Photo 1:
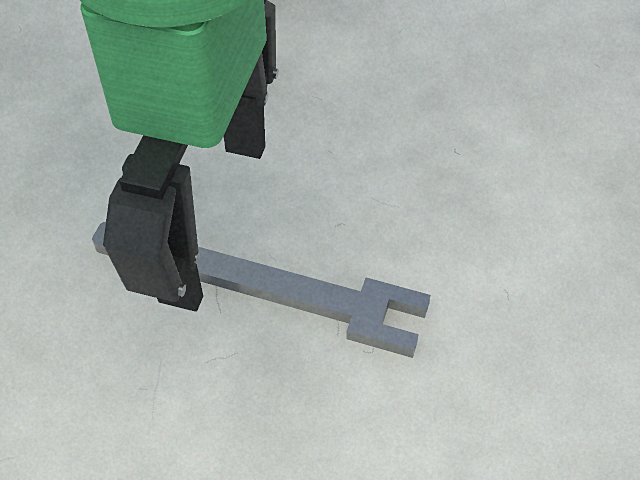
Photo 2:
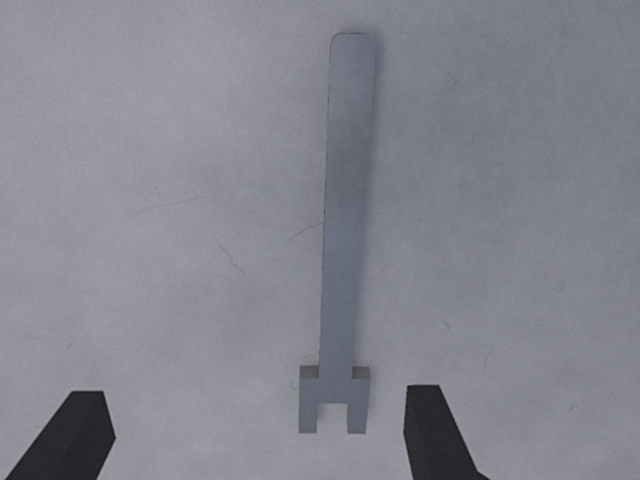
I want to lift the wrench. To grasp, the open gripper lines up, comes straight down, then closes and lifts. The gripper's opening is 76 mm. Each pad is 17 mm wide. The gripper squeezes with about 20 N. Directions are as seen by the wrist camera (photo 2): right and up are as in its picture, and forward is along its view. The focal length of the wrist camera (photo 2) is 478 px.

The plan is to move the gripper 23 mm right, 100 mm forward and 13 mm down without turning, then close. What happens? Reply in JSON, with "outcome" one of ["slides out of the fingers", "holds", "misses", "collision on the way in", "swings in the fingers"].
{"outcome": "holds"}

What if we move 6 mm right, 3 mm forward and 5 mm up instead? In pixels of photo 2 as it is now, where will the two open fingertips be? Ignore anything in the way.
(138, 391) and (426, 386)

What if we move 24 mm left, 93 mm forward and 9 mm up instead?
(148, 319) and (315, 316)

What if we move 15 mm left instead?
(50, 415) and (344, 410)
